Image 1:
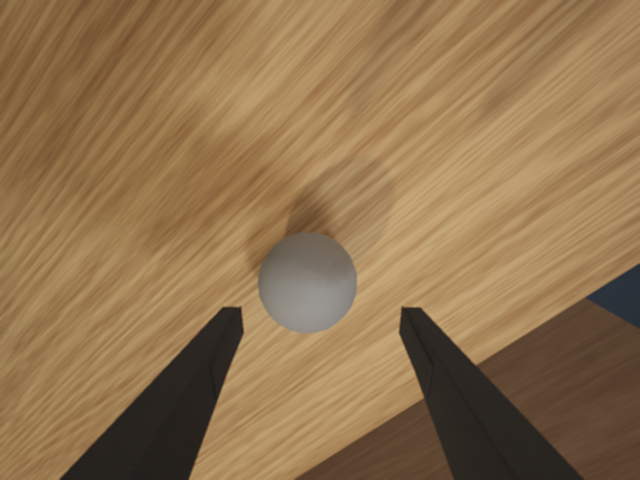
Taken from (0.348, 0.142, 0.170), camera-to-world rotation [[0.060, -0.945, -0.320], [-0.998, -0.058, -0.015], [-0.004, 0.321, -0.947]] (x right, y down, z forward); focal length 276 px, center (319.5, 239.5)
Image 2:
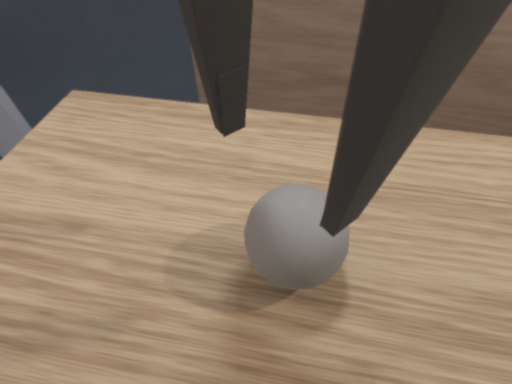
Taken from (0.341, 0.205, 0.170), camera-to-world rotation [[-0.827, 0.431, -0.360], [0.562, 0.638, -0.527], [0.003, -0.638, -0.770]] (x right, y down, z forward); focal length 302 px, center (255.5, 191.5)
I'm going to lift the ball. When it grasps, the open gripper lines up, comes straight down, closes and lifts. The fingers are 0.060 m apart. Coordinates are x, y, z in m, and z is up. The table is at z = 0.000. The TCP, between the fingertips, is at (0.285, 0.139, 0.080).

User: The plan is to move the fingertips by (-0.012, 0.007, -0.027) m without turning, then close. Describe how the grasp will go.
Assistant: It slips out of the fingers as they lift.

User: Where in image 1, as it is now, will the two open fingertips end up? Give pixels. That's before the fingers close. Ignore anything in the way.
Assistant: (243, 307) and (366, 307)

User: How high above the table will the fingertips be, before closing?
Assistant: 0.053 m

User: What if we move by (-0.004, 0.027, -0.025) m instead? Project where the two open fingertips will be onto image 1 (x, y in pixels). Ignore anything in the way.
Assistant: (199, 291) and (327, 291)

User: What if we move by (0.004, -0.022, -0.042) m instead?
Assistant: (305, 267) and (420, 267)

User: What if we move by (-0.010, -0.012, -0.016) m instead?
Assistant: (279, 317) and (412, 317)

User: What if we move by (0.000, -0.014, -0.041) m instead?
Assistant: (290, 274) and (405, 274)
